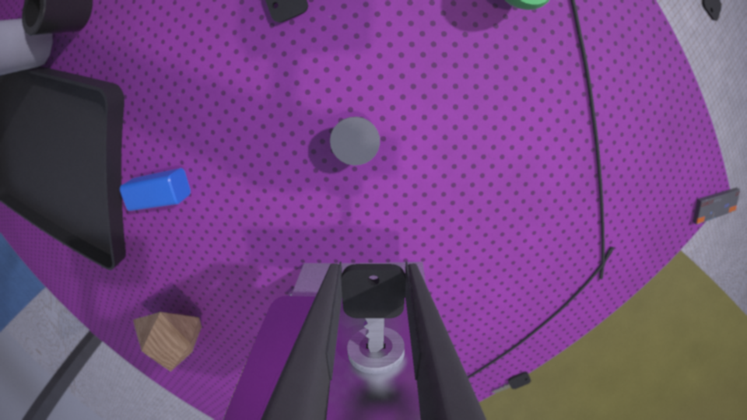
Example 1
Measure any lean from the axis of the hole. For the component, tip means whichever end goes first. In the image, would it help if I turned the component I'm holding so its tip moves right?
Yes

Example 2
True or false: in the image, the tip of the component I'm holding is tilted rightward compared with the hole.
False

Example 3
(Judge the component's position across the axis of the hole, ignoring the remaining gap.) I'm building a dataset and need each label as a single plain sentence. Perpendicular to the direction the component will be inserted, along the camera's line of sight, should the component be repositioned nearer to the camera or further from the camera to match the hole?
It should be repositioned further from the camera.

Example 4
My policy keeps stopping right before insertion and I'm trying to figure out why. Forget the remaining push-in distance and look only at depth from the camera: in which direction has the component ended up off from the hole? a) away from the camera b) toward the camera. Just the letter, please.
b

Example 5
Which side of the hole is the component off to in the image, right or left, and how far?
Left, 1.0 mm

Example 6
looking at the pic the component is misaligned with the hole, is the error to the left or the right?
to the left

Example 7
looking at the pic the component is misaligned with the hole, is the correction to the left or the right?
to the right
